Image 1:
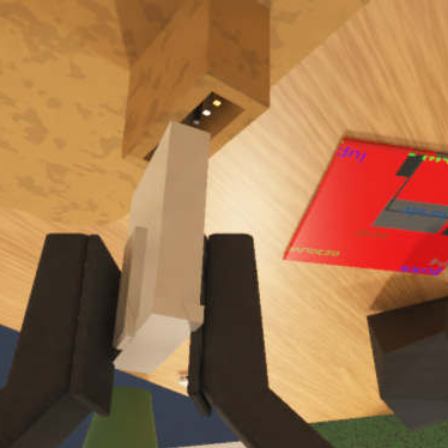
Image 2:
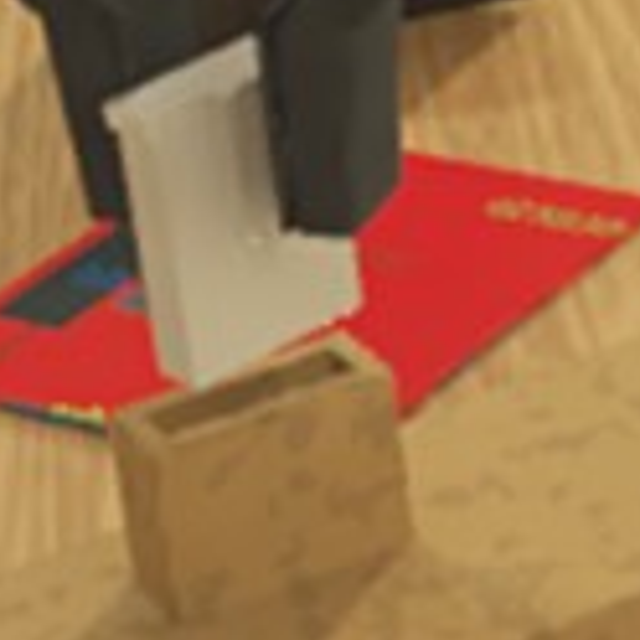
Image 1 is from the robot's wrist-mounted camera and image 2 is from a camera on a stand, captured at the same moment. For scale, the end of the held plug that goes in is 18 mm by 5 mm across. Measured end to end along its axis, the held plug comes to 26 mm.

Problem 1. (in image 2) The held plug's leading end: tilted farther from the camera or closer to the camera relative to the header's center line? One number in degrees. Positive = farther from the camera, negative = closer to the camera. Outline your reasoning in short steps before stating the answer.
If it were straight, the held plug would be seen about 63° from end-on
It's seen about 61° from end-on
Its rear end leans 63 - 61 = 2° closer to the camera, so its leading end points farther from the camera
=> 2
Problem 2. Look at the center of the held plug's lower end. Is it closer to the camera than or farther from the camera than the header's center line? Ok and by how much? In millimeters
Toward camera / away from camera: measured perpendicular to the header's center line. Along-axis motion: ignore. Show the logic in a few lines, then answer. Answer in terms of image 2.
Image 2: leading end at [262, 340], header at [249, 391]
Image 1: leading end at [168, 165], header at [191, 135]
Let g be the gap along the axis, d the offset away from image 2's camera, and s the offset to the right in image 2
s ≈ 1.8 mm
In image 2 it looks 4.0 mm out along the axis: 0.89 g + 0.47 d = 4.0
In image 1 it looks -2.7 mm across the axis (right is positive): 0.62 d - 0.78 s = -2.7
Solving: g = 5.6 mm, d = -2.1 mm
=> Closer, 2.1 mm
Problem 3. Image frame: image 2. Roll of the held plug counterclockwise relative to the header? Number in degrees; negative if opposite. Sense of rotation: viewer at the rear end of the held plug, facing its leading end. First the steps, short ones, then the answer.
Across its leading end, its midline runs from [179, 384] to [343, 298]
Matched to the header, that would run from [167, 376] to [355, 306]
So it's rolled about 13° counterclockwise
=> 13
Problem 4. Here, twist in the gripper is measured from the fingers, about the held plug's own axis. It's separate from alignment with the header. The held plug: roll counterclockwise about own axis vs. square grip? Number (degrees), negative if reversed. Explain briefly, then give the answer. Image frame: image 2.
Across its leading end, its midline runs from [179, 384] to [343, 298]
Square in the fingers, that would run from [219, 395] to [303, 288]
So it's rolled about 28° clockwise
=> -28
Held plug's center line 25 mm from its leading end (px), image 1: [152, 340]
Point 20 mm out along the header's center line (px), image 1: [183, 265]
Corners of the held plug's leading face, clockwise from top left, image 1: [171, 118], [210, 131], [166, 204], [132, 195]
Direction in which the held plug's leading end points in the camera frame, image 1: [0.00, -0.92, 0.39]
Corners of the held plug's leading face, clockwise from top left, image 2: [161, 375], [324, 289], [361, 306], [197, 394]
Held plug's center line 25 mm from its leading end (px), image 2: [220, 78]
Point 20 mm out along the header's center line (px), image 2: [216, 182]
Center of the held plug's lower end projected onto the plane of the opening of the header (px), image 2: [271, 400]
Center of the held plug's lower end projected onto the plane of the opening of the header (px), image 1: [171, 130]
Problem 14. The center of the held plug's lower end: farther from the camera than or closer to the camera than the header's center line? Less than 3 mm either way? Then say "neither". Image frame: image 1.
neither
